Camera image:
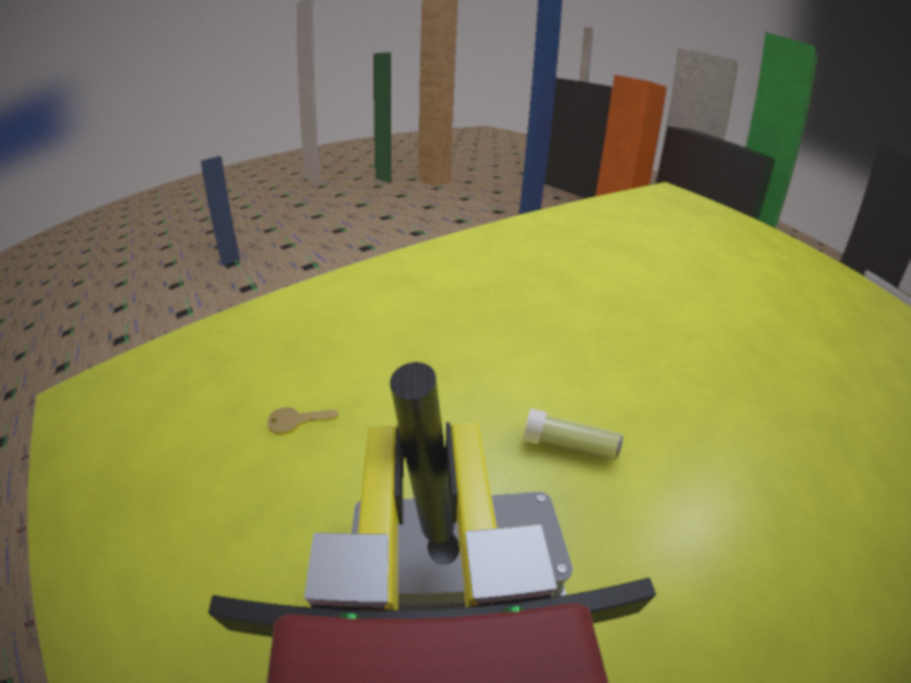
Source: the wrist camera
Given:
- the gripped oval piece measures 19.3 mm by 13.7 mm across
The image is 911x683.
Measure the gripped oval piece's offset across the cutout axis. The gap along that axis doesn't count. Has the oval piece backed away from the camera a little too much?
No
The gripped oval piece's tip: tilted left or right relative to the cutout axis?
right
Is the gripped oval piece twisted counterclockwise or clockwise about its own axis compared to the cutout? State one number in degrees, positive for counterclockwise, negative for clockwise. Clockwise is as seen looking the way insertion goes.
0
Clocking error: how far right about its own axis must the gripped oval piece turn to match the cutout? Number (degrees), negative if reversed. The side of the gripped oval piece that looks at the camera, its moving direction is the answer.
0
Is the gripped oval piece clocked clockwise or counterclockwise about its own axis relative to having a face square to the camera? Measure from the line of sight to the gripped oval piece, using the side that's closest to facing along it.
clockwise
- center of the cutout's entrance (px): (443, 546)
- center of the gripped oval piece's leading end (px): (437, 522)
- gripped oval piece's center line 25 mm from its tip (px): (430, 481)
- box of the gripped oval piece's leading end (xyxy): [420, 504, 455, 542]
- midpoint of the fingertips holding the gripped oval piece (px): (424, 438)
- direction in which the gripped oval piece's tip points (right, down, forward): [0.07, 0.88, 0.47]
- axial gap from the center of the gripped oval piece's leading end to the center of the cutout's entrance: 28.7 mm
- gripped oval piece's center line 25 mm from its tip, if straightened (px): (437, 481)
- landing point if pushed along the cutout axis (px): (437, 559)
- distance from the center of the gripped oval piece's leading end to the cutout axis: 7.5 mm
